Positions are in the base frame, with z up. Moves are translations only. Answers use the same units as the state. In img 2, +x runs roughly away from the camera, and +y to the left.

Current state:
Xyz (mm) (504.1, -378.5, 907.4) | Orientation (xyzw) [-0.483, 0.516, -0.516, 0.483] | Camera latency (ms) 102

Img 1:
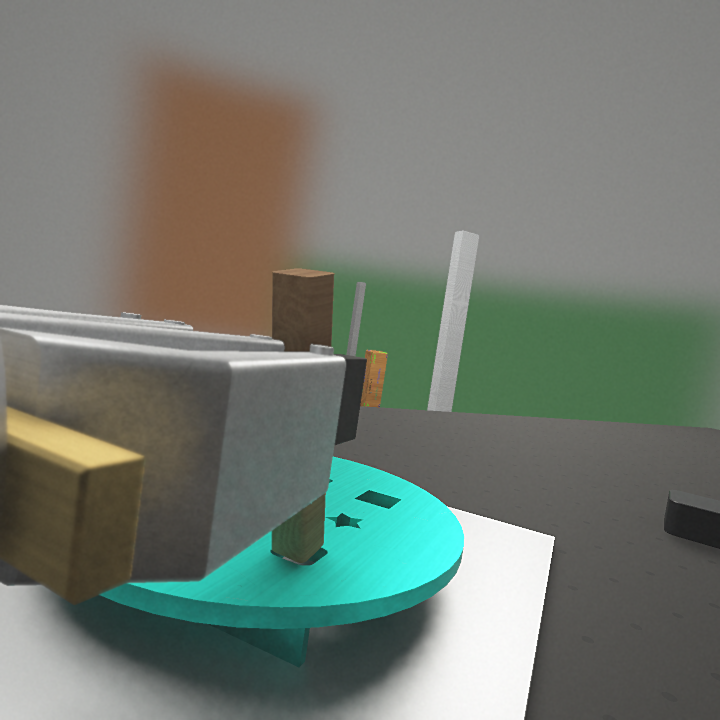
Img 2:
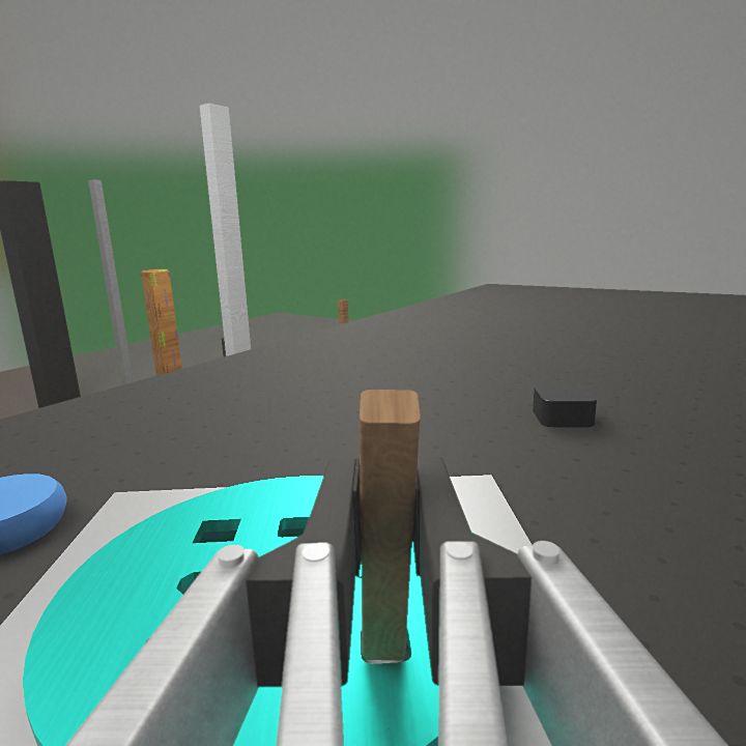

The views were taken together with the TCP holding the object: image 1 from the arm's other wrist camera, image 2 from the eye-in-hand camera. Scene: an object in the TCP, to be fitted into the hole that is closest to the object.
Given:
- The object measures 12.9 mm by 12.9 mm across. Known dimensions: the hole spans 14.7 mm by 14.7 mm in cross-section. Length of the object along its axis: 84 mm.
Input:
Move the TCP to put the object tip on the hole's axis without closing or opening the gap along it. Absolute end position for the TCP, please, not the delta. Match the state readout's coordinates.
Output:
(504.7, -379.0, 907.4)
